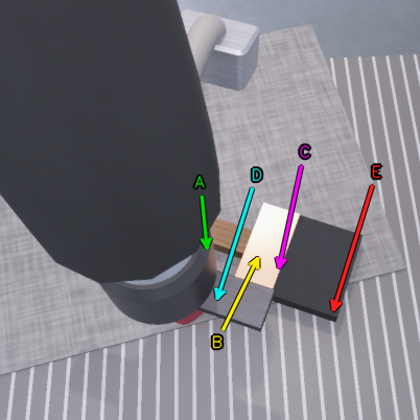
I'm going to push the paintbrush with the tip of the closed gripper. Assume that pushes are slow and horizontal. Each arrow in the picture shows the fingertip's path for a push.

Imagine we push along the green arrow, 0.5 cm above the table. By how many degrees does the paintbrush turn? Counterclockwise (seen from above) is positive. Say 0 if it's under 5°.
21
